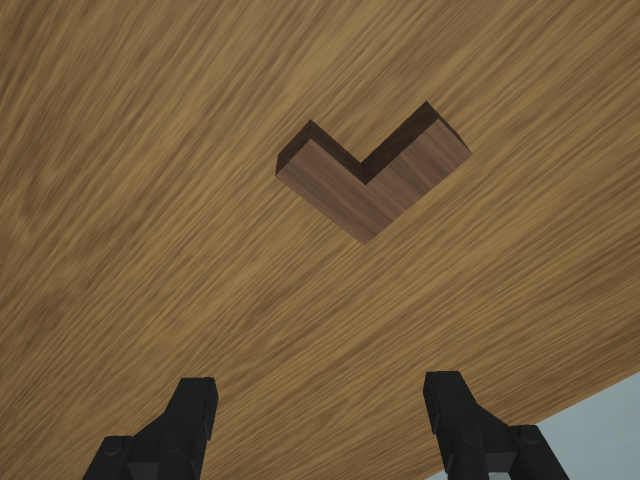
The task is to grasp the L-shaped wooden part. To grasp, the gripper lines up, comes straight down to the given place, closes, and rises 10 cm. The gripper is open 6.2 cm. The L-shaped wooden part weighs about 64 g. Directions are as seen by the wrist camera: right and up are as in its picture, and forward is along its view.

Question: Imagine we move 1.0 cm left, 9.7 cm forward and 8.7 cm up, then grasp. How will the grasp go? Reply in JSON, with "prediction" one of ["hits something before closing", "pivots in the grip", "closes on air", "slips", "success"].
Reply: {"prediction": "closes on air"}

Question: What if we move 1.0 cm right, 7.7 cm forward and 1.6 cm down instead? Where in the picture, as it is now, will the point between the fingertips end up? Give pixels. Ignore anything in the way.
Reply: (341, 366)

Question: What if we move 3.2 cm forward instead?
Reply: (320, 356)

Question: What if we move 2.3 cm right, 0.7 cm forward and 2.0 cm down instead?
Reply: (392, 439)

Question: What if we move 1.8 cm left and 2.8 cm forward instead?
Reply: (270, 359)

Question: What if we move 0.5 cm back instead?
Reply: (320, 389)

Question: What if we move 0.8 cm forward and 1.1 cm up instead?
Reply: (320, 341)

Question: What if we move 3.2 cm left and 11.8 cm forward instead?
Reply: (264, 316)
